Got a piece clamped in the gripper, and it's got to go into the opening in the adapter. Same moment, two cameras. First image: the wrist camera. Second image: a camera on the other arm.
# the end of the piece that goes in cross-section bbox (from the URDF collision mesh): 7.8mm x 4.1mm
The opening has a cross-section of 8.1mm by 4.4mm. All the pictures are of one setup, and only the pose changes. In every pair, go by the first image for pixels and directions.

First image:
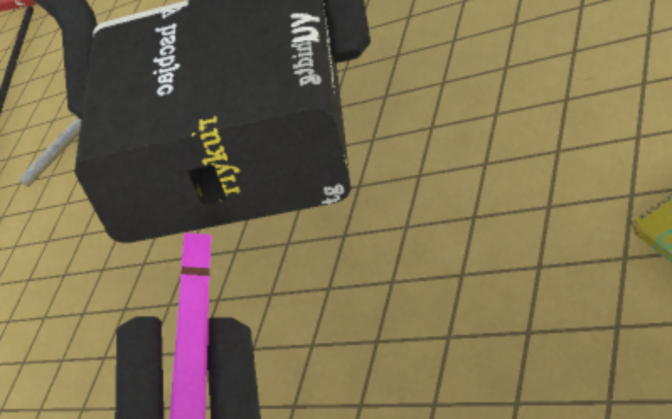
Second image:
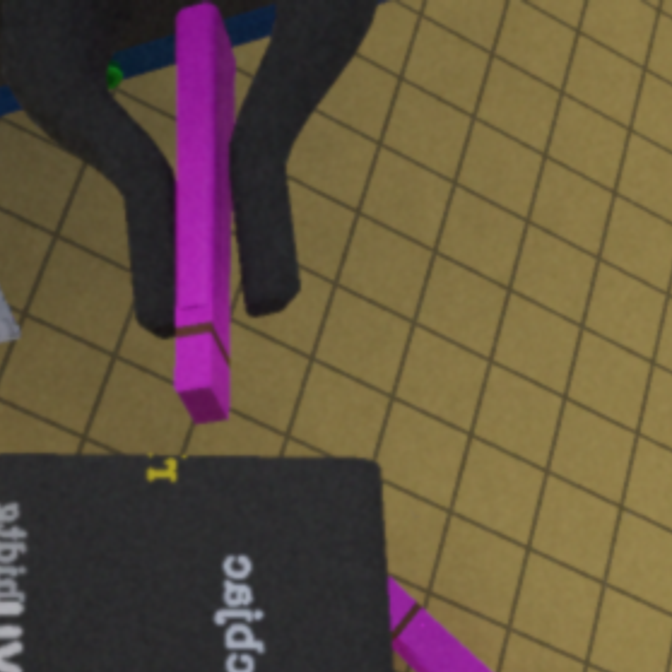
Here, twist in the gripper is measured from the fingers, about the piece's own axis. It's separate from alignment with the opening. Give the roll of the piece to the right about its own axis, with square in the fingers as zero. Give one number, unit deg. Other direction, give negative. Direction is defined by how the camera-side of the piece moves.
0
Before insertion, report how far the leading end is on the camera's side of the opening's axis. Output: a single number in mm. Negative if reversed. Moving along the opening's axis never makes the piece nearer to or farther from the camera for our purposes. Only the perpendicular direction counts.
-2
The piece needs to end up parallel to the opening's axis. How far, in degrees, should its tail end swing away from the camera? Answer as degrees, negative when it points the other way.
-2
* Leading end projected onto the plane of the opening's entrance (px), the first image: (197, 192)

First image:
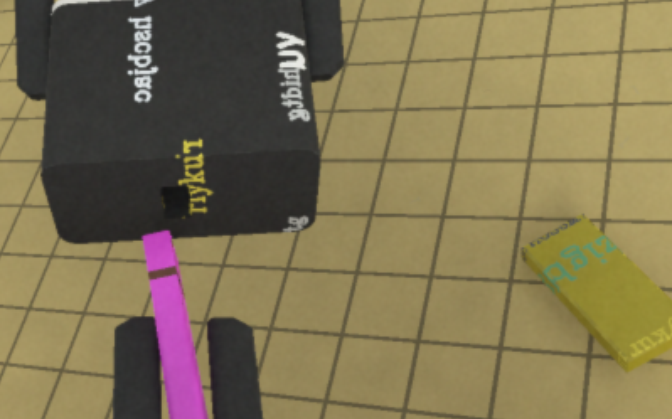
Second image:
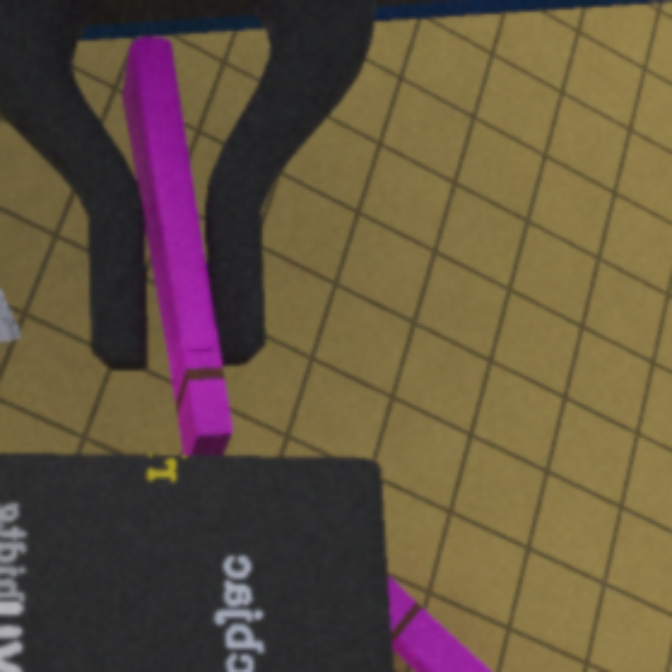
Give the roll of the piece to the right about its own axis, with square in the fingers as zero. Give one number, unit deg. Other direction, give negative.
-12
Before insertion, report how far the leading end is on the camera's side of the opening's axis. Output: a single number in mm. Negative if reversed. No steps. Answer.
-2
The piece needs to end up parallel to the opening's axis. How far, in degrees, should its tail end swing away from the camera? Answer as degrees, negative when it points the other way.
1
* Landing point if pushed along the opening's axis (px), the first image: (159, 209)

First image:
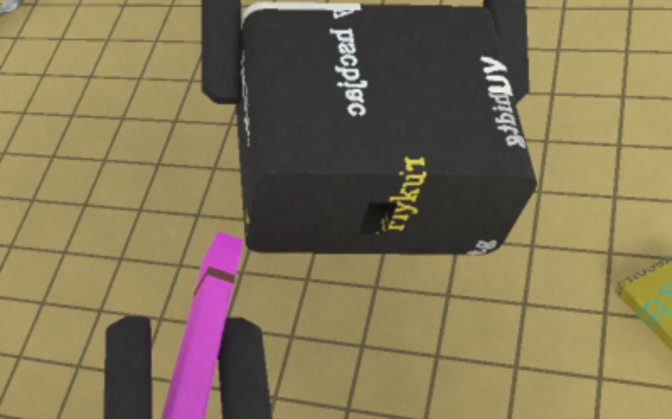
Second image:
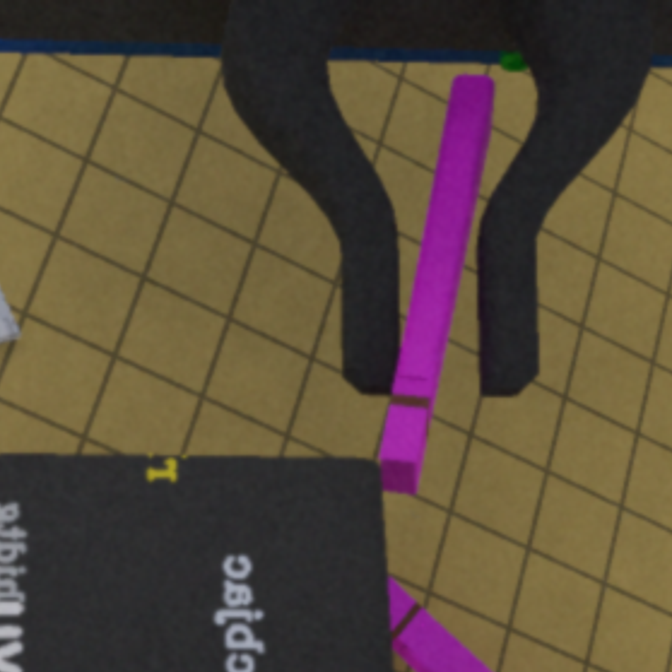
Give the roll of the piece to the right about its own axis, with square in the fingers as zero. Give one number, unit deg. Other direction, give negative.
12
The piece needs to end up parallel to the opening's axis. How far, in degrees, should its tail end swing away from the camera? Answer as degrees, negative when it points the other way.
3
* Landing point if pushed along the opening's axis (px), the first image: (221, 224)

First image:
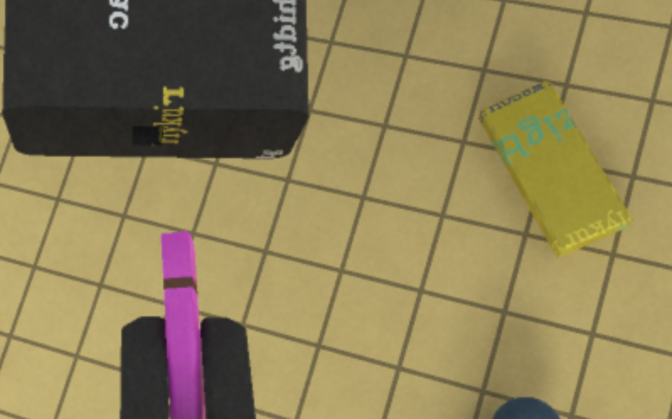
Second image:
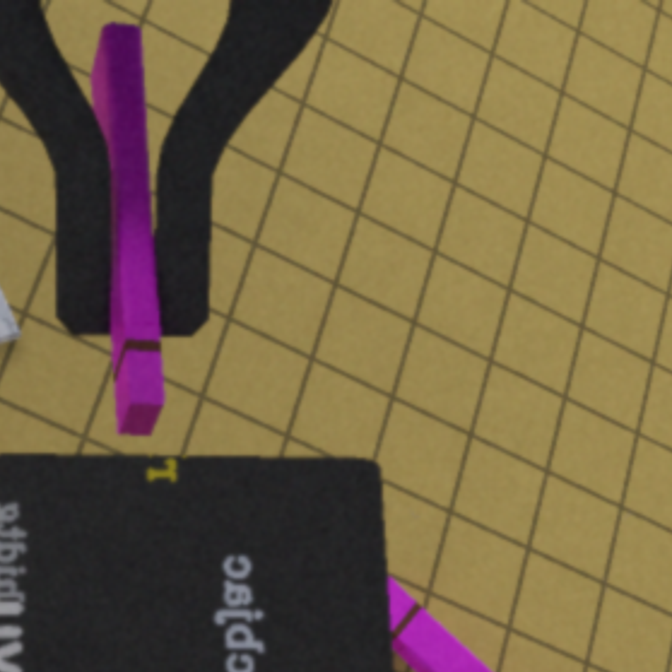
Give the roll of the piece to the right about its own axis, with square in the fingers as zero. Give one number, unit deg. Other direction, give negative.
-10
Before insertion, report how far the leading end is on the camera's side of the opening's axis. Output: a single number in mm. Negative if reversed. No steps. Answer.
-6
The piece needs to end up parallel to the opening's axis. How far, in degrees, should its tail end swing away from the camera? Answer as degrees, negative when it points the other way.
0
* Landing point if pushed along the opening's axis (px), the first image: (177, 150)

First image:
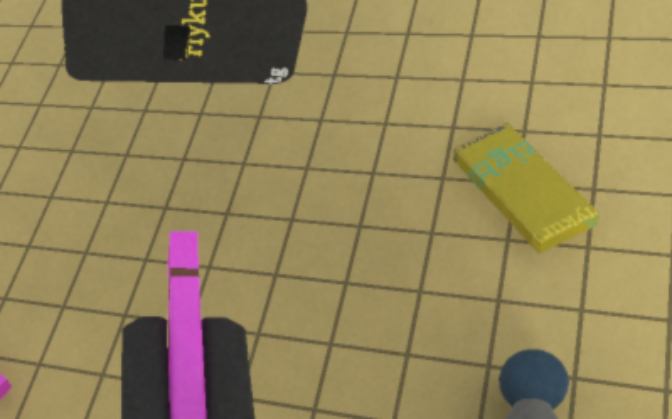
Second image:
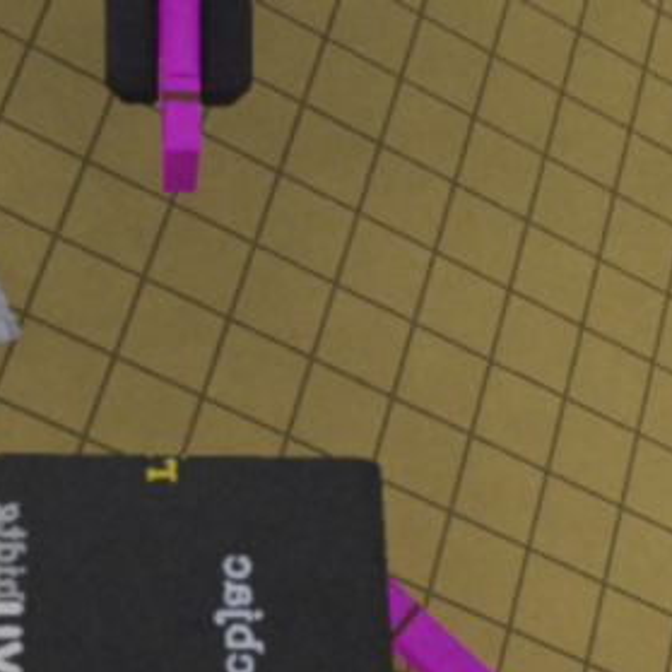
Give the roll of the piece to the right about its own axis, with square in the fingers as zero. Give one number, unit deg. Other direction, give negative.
0
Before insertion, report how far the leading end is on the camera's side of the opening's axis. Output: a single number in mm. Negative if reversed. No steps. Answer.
0
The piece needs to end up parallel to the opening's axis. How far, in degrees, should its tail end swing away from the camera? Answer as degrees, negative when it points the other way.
0
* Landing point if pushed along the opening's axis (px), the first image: (176, 43)
